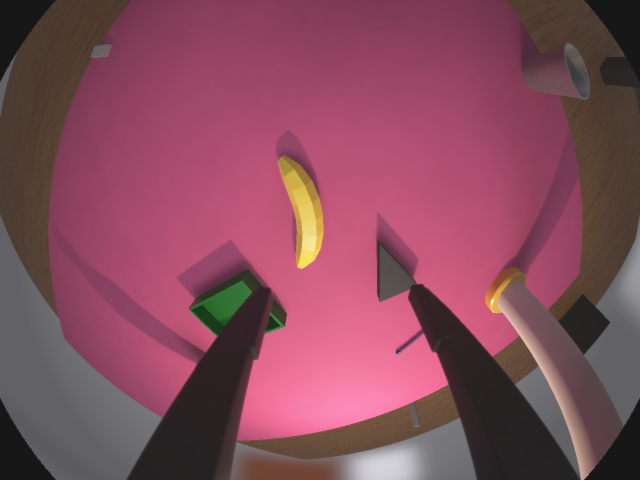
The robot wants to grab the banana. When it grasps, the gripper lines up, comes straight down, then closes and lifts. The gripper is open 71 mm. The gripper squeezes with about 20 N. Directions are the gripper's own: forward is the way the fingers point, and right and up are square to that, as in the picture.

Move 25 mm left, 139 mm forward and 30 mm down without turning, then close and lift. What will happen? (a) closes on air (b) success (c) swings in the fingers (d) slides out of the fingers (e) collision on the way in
b
